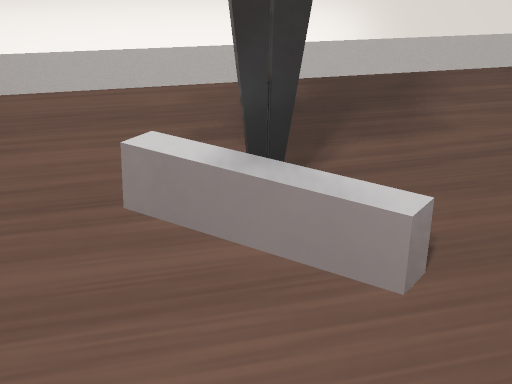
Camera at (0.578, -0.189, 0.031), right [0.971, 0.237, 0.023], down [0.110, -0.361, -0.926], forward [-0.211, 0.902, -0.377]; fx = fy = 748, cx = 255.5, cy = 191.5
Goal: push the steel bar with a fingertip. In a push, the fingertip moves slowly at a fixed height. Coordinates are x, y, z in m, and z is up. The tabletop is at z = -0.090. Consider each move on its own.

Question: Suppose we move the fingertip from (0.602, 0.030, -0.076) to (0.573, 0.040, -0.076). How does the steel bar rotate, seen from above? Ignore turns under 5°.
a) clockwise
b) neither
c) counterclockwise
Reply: b

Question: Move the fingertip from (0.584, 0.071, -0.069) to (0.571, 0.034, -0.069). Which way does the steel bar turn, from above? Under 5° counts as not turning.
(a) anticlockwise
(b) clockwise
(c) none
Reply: b

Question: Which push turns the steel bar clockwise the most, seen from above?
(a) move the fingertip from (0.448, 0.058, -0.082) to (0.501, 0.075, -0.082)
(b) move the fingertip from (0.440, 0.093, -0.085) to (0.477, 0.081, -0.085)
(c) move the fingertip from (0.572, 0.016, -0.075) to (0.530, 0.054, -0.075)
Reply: (a)

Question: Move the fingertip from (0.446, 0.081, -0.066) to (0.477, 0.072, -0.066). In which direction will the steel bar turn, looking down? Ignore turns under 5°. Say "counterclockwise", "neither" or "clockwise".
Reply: neither
